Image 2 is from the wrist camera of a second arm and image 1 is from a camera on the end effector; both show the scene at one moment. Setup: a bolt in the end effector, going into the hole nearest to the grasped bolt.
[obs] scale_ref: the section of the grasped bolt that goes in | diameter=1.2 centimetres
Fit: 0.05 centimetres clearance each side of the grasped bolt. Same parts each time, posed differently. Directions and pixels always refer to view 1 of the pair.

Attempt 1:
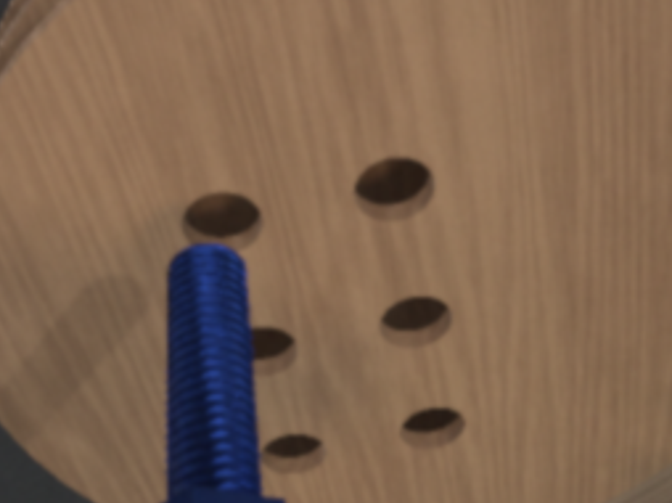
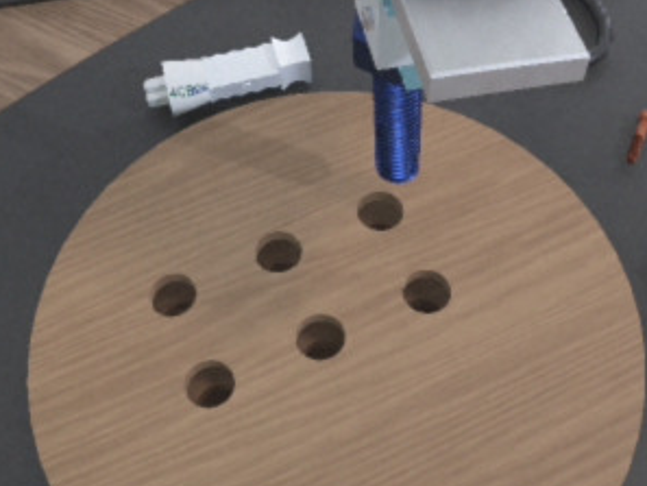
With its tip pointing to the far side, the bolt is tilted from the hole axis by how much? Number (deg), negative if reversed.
-2
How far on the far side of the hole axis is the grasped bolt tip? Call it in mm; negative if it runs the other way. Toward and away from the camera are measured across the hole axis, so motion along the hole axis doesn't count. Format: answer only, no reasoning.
-4.9
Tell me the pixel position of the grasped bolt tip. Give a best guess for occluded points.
[206, 270]
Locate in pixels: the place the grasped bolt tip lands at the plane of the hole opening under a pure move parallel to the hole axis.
[204, 201]
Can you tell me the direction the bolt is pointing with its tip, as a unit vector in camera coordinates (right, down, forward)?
[-0.06, -0.65, 0.75]

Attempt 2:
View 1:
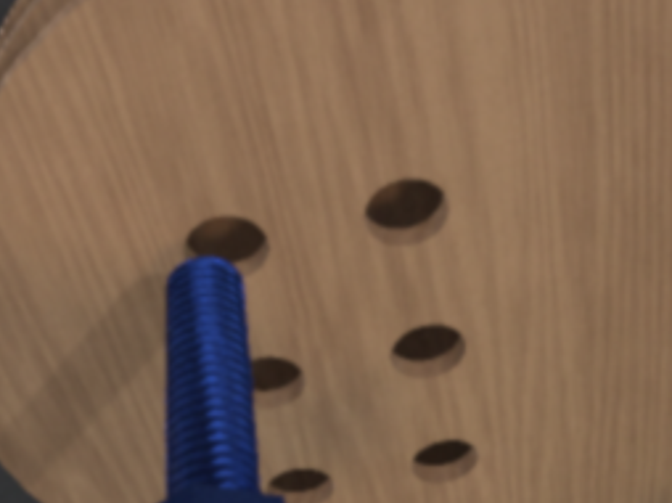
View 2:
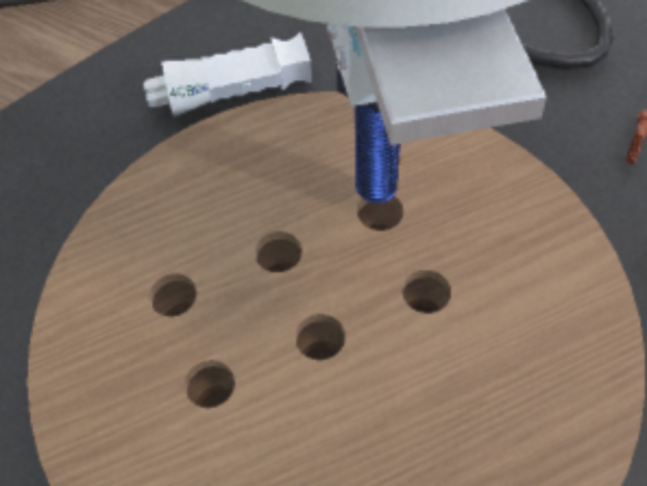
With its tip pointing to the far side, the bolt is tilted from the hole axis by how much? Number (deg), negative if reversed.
0
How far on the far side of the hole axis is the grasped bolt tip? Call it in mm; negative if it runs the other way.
0.5
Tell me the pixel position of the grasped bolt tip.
[204, 284]
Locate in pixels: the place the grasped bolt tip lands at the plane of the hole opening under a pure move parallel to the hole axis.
[204, 252]
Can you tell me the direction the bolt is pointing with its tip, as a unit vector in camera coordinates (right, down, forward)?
[-0.07, -0.60, 0.79]

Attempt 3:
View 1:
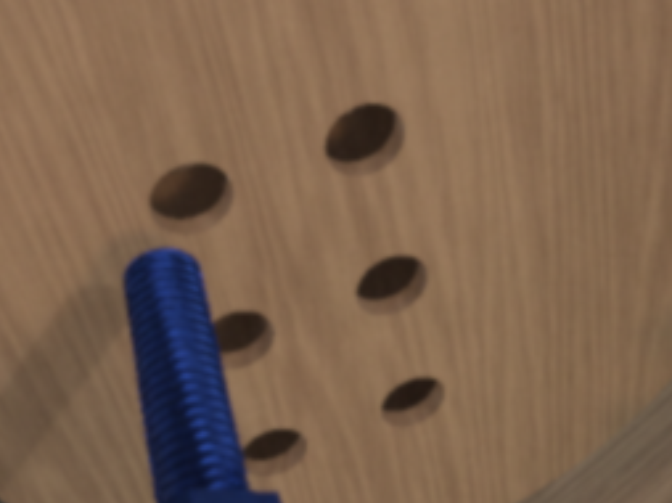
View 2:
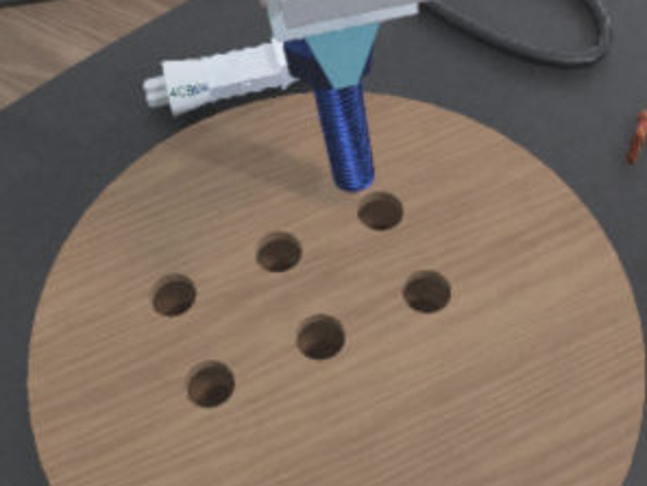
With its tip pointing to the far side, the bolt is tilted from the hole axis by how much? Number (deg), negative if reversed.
-5
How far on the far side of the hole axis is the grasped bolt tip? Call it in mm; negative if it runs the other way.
4.4
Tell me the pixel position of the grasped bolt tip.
[161, 275]
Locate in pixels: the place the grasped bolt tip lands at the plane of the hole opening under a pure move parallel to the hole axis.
[150, 238]
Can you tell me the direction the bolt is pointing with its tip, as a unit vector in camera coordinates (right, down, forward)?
[-0.19, -0.64, 0.75]

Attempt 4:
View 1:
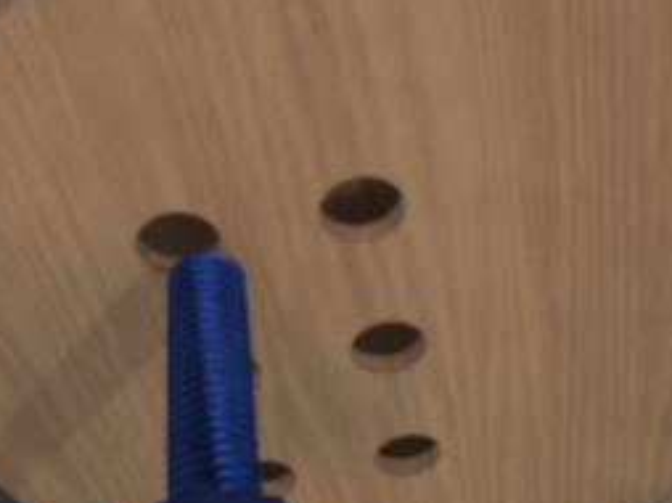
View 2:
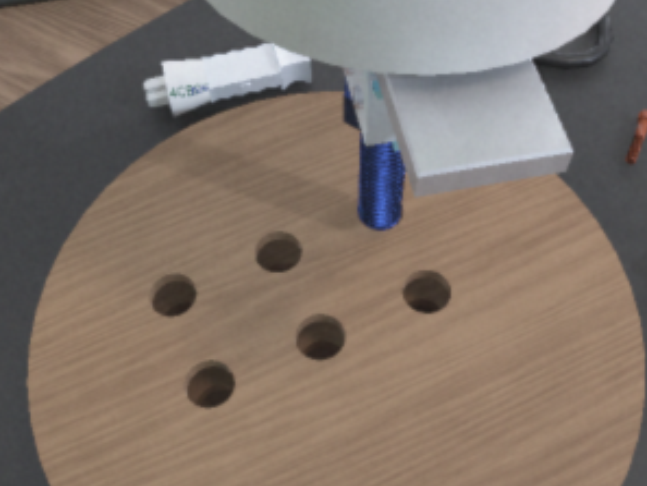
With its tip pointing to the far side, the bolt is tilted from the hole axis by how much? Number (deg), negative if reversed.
1
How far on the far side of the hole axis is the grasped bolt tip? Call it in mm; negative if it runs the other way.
1.4
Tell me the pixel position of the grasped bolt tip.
[206, 279]
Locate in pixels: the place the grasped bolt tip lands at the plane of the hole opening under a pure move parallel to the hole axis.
[206, 252]
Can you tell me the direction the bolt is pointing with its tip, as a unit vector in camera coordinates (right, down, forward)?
[-0.06, -0.62, 0.78]

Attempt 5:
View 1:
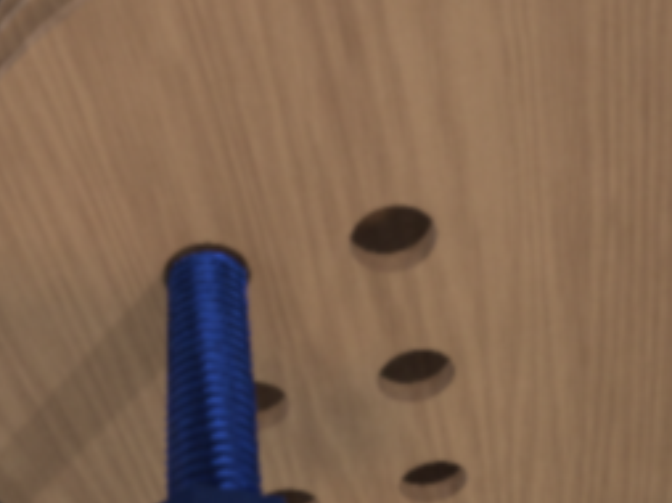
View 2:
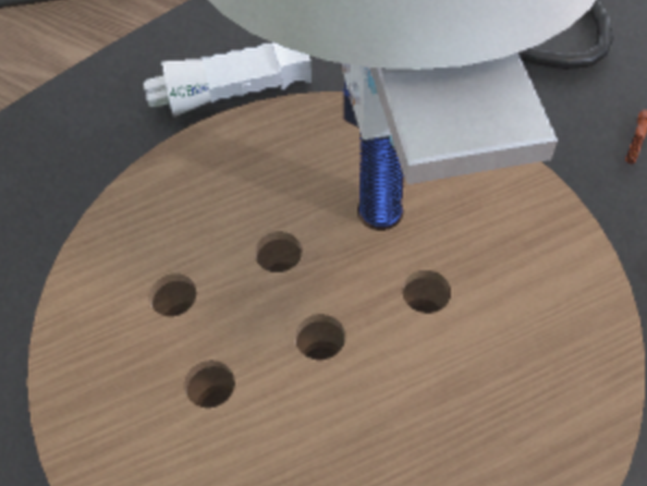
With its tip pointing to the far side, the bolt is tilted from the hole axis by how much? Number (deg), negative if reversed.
0
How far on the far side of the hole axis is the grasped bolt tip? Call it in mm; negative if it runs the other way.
0.0
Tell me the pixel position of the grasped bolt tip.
[206, 279]
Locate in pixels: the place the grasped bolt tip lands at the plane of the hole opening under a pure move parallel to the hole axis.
[206, 276]
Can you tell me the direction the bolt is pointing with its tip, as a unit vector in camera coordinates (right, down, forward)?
[-0.06, -0.62, 0.78]

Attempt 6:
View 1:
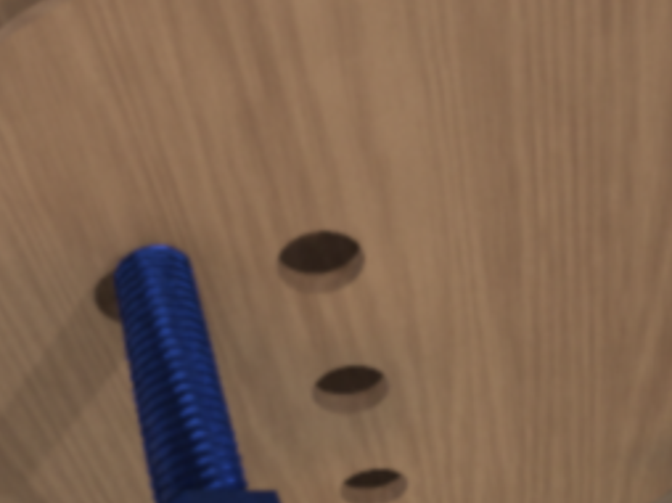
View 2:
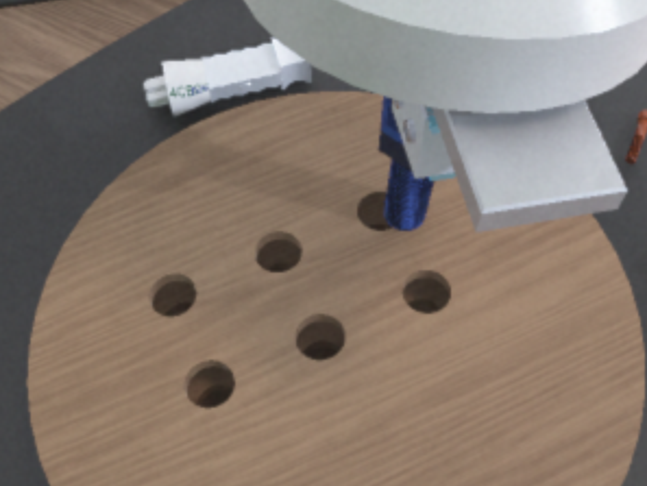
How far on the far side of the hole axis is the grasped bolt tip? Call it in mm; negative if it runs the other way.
-6.4
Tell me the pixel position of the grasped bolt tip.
[152, 272]
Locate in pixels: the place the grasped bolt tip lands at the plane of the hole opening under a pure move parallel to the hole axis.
[152, 267]
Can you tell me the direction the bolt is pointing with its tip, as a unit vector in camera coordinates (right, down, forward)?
[-0.22, -0.65, 0.73]
